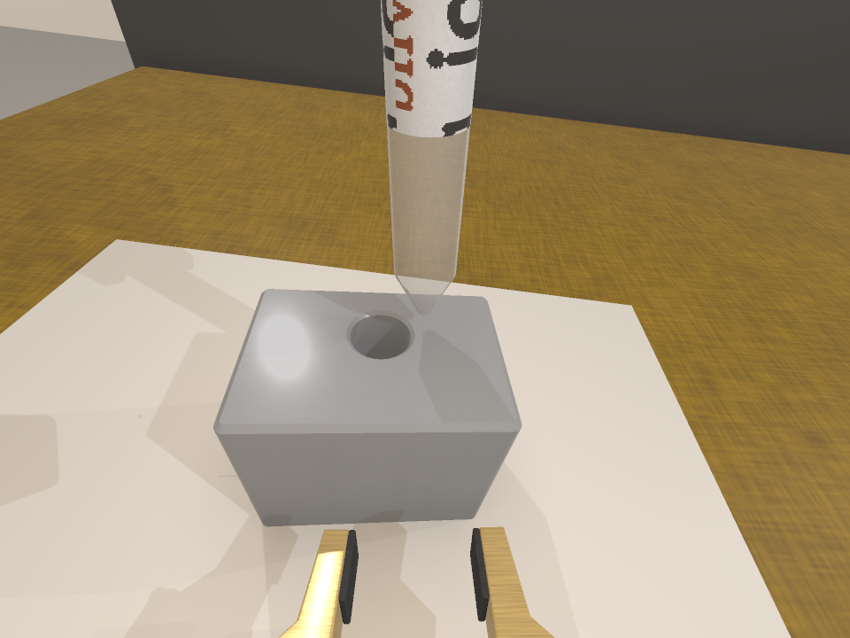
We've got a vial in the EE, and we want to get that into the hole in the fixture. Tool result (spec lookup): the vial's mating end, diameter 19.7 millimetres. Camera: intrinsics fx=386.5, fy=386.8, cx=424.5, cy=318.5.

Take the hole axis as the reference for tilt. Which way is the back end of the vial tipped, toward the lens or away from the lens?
Toward the lens
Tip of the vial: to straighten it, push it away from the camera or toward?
Toward
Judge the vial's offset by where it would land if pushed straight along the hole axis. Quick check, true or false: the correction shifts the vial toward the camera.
True
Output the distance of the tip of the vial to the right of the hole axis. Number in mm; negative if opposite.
14.2
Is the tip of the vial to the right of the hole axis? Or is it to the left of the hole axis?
Right
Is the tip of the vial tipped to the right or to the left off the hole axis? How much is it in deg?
Right, 5°
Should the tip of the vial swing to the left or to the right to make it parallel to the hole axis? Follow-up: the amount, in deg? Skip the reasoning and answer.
Left, 5°
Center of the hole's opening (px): x=380, y=333
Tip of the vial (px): x=424, y=310
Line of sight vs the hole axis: 44°
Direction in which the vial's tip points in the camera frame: [-0.02, 0.70, 0.71]
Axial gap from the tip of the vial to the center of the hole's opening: 6.6 mm
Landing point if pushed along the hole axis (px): x=422, y=323
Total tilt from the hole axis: 5°
